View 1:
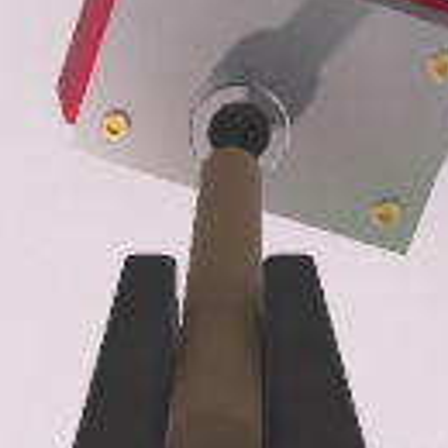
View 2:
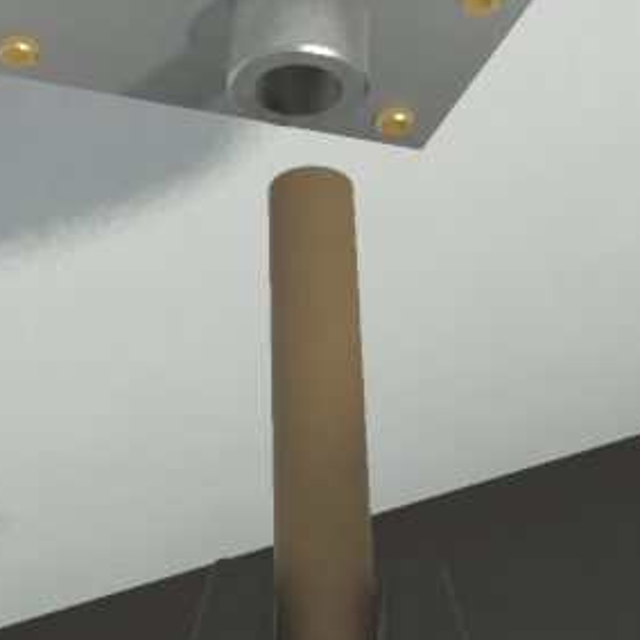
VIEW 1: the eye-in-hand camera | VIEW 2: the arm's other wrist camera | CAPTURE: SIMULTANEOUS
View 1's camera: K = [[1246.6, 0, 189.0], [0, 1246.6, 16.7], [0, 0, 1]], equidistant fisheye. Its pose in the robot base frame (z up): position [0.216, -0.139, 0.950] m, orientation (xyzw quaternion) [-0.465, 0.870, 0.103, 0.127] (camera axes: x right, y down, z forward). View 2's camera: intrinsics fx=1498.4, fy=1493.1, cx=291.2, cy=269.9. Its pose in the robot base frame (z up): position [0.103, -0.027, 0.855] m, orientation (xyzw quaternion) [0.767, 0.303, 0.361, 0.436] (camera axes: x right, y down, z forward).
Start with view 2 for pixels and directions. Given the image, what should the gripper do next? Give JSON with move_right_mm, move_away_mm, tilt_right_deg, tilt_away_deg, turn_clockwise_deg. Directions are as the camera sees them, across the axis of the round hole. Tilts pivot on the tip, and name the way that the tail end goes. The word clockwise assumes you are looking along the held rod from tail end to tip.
{"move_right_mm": -1.3, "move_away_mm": 2.3, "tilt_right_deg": -2, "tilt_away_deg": 3, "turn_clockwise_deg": 0}
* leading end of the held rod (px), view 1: (230, 175)
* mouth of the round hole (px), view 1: (239, 132)
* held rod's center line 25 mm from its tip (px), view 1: (225, 255)
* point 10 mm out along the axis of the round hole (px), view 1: (240, 152)
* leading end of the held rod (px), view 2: (310, 190)
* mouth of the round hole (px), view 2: (298, 90)
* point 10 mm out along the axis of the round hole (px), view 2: (297, 178)
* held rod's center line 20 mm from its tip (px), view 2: (317, 383)
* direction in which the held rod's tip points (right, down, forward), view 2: [-0.02, -0.86, 0.52]
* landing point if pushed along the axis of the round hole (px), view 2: (311, 77)
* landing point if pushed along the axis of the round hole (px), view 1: (230, 148)
